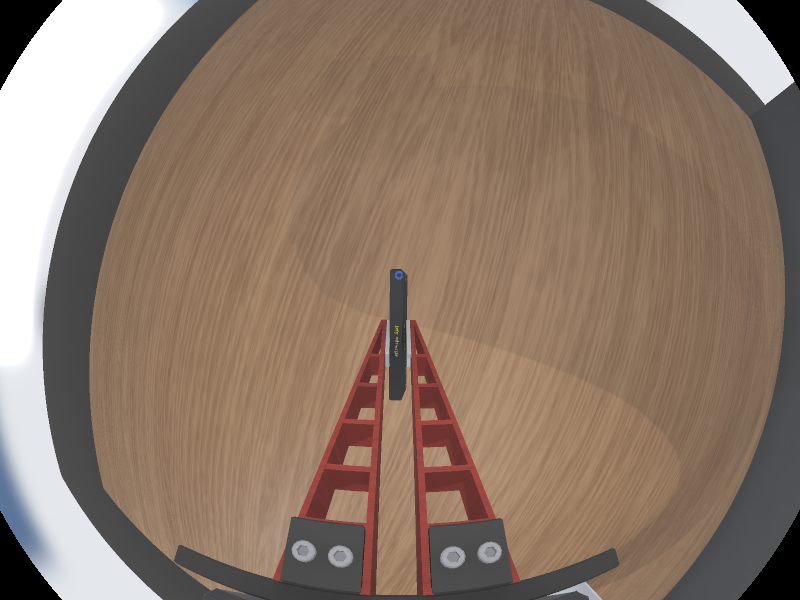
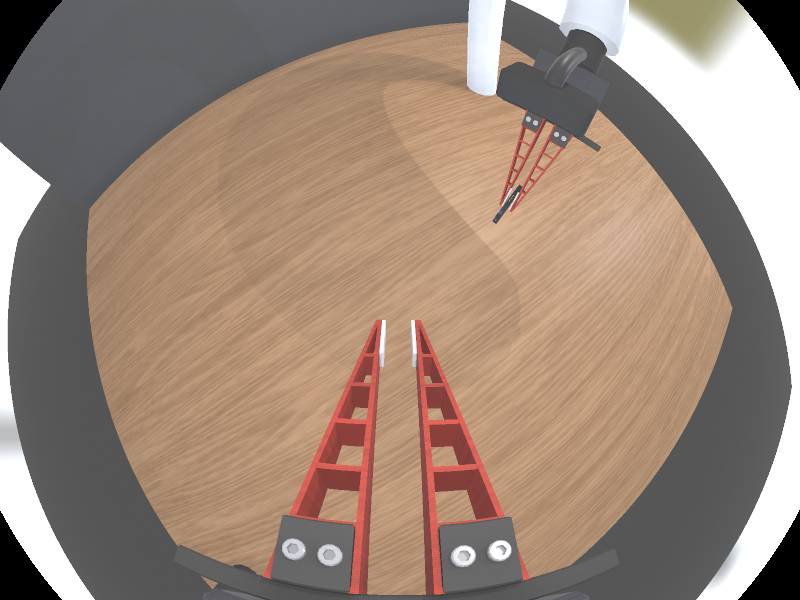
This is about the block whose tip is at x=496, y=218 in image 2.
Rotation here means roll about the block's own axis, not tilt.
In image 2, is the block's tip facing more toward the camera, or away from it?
Toward
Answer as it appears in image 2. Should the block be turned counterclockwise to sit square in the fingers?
Yes
